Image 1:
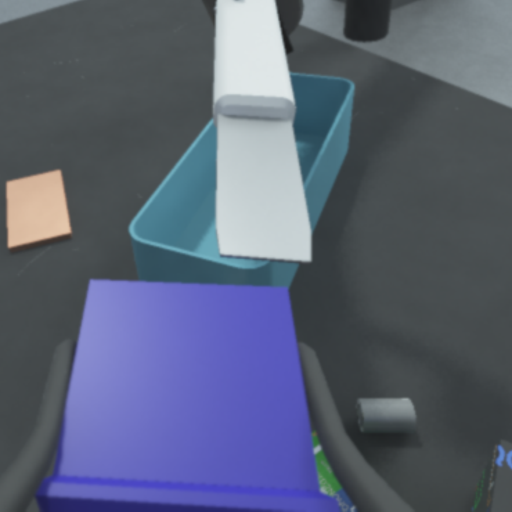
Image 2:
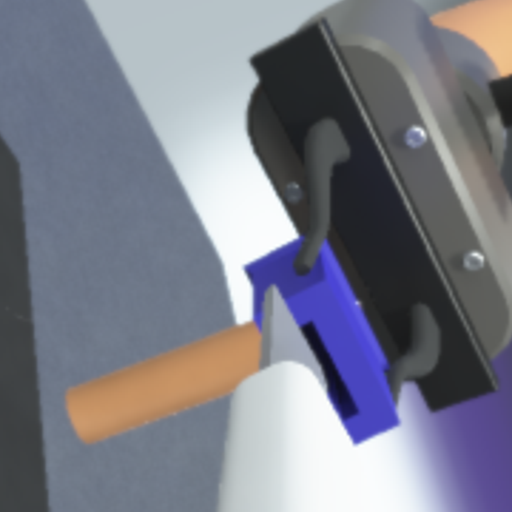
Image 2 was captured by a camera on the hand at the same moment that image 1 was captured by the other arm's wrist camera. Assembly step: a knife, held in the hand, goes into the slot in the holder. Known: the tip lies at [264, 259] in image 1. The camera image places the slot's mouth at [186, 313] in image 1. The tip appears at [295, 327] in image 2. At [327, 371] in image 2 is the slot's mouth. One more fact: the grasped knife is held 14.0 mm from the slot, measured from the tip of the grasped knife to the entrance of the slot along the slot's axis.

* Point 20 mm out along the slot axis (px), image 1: [187, 235]
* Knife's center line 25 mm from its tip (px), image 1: [258, 182]
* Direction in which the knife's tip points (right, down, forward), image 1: [-0.10, 0.63, -0.77]
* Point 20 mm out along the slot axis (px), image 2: [335, 409]
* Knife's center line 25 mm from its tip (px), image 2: [296, 370]
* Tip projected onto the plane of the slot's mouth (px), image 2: [292, 304]
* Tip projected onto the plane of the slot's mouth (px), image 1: [272, 316]

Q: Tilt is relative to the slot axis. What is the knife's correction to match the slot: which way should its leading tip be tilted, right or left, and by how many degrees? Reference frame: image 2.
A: Left, 2 degrees

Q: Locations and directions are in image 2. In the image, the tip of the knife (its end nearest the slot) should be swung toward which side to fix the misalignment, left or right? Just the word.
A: left

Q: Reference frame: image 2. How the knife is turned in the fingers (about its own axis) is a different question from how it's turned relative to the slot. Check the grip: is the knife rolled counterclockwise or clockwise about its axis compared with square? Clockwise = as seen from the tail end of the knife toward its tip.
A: Counterclockwise

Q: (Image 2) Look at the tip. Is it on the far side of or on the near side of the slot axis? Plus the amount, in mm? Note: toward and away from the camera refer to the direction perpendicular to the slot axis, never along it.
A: Near side, 14.5 mm

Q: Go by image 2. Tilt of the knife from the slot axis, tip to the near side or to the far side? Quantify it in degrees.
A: Far side, 2 degrees

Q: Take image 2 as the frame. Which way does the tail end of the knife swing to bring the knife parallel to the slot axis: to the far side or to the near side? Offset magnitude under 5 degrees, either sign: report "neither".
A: neither

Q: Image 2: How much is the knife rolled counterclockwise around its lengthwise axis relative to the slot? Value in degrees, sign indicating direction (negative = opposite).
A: 1

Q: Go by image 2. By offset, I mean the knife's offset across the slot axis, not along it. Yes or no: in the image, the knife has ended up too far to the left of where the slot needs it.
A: Yes

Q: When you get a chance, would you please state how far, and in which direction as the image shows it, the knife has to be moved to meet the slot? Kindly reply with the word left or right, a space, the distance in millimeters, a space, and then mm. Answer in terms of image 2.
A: right 4.5 mm
